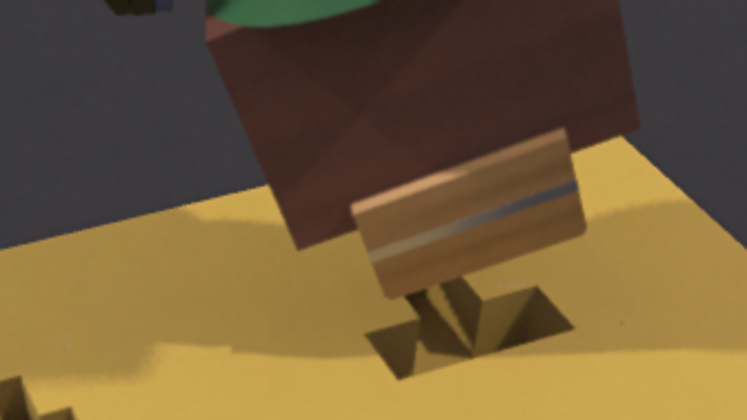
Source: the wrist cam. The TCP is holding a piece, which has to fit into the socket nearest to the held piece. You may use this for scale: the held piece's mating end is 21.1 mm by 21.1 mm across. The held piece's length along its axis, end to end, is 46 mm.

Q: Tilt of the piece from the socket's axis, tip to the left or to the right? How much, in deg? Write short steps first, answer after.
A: Tip at (471, 212)
20 mm back along its center line: (420, 45)
If it were straight, that would be at (499, 31)
The difference has a component of 76.3 px to the left
At about 10.51 px/mm, that's 76.3 / 10.51 = 7.3 mm
Its back end leans asin(7.3 / 20) = 21° that way, so its tip points to the right
Answer: right, 21°

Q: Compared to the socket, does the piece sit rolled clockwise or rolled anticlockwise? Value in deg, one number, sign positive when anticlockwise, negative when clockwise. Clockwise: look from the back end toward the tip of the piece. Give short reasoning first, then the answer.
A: Across its tip, its midline runs from (382, 244) to (564, 180)
Matched to the socket, that would run from (391, 261) to (551, 164)
So it's rolled about 21° clockwise
Answer: -21
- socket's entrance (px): (440, 295)
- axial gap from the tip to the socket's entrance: 12.0 mm
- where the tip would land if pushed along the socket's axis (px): (457, 302)
